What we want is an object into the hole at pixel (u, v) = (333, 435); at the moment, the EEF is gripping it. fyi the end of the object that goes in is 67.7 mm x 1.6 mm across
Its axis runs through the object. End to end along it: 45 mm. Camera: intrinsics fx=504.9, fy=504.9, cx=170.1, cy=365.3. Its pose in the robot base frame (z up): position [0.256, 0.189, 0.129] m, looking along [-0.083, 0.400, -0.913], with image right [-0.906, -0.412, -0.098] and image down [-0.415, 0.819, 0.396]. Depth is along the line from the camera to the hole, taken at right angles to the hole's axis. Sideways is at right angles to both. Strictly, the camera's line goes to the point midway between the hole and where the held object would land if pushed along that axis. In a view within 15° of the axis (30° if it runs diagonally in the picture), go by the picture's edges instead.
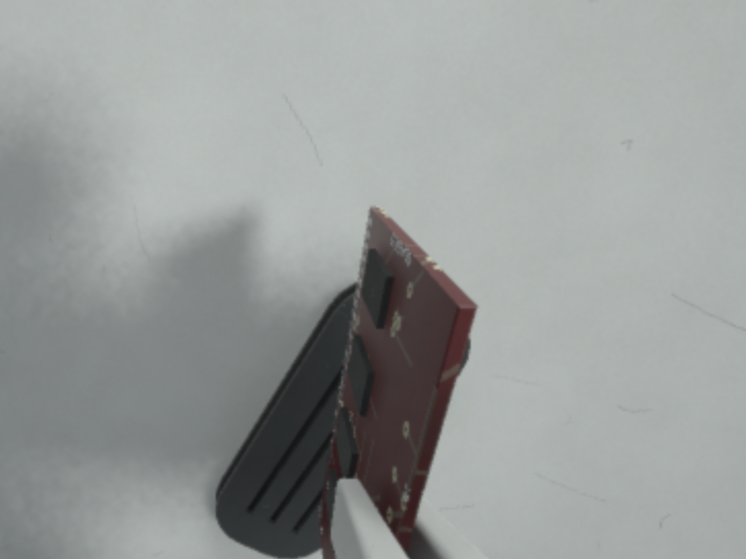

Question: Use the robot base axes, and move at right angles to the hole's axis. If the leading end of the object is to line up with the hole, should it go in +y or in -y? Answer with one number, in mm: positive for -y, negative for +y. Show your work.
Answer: Move right ≈ -6.3 mm, along [-0.63, -0.78, 0.00]
Move away from the camera ≈ 28.7 mm, along [-0.78, 0.63, 0.00]
y: -6.3 × -0.78 + 28.7 × 0.63 = 23.0 mm
Final answer: -23.0
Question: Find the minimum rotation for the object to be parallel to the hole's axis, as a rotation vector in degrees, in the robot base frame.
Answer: [6, -2, 0]
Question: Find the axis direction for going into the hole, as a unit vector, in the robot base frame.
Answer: [0.00, 0.00, -1.00]
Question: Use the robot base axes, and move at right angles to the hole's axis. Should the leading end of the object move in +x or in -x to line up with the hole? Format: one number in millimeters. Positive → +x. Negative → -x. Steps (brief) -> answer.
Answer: Move right ≈ -6.3 mm, along [-0.63, -0.78, 0.00]
Move away from the camera ≈ 28.7 mm, along [-0.78, 0.63, 0.00]
x: -6.3 × -0.63 + 28.7 × -0.78 = -18.4 mm
Final answer: -18.4
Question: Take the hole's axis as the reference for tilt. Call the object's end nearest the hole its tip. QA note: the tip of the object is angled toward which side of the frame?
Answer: Right
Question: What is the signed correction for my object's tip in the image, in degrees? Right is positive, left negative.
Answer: -6°
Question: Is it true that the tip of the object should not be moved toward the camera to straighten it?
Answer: Yes
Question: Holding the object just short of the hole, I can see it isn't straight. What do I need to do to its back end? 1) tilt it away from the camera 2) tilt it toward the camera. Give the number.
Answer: 2
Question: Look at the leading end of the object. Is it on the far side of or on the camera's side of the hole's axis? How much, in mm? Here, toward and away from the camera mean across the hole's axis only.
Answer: camera's side, 28.7 mm
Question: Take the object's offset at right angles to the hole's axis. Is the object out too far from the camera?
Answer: No
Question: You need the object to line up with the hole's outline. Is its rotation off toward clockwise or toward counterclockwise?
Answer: It's off toward counterclockwise.
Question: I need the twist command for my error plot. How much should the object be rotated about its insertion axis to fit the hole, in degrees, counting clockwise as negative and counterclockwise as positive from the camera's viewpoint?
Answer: -25°
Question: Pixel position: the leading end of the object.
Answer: (343, 386)
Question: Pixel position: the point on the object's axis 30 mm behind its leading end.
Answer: (369, 491)
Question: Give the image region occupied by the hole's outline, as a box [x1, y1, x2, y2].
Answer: [269, 328, 411, 522]
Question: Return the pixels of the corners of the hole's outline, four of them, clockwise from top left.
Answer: (403, 328), (411, 332), (275, 522), (269, 519)
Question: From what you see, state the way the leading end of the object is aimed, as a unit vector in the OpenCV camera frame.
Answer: [0.18, -0.46, 0.87]
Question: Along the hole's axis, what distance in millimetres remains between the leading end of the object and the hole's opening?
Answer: 29.7 mm
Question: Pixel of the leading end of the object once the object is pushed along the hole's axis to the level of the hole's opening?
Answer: (318, 334)
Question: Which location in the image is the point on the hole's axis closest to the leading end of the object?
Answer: (360, 507)
